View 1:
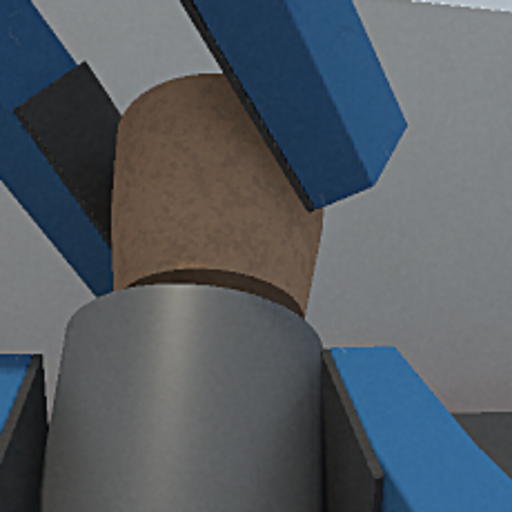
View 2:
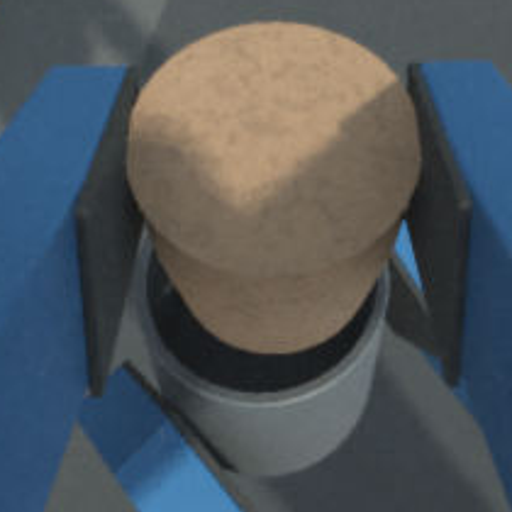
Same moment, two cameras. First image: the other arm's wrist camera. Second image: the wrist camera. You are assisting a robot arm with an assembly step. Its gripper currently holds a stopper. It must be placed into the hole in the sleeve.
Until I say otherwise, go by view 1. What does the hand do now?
Move the stopper 1.7 mm left and 0.9 mm farther from the camera. Then push it straight in.
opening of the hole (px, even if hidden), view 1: (194, 347)
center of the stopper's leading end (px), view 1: (209, 317)
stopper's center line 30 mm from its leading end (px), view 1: (222, 149)
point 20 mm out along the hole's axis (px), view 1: (204, 227)
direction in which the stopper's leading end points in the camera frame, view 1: [-0.06, 0.88, -0.47]
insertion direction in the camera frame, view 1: [-0.06, 0.88, -0.48]
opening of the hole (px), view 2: (262, 274)
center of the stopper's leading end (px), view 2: (275, 256)
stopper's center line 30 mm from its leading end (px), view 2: (274, 136)
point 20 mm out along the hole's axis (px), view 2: (259, 203)
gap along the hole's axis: 4.3 mm
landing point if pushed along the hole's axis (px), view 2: (275, 269)
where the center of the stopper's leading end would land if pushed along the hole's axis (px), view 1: (207, 345)
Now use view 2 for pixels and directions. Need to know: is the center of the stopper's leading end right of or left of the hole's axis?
right
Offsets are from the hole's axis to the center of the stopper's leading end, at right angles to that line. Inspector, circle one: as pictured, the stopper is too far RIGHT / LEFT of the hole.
Right
